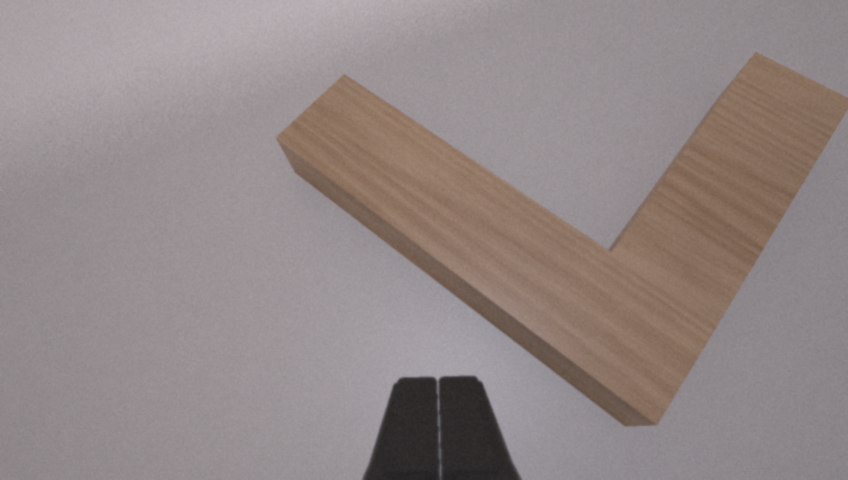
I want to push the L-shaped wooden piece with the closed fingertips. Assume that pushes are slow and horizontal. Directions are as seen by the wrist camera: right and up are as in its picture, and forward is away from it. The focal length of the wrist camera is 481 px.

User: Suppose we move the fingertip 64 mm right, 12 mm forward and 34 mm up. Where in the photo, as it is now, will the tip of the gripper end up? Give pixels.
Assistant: (677, 272)

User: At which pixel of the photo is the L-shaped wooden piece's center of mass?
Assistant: (574, 217)

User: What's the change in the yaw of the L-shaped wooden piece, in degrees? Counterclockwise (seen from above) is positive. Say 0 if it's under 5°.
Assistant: 29

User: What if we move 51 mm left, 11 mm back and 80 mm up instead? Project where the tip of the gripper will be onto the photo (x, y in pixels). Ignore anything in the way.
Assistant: (207, 66)

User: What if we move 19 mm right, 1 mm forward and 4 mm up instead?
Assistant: (516, 397)

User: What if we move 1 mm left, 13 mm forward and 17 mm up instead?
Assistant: (434, 335)

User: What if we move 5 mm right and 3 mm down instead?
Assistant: (457, 427)

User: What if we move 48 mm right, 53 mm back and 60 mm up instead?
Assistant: (825, 107)
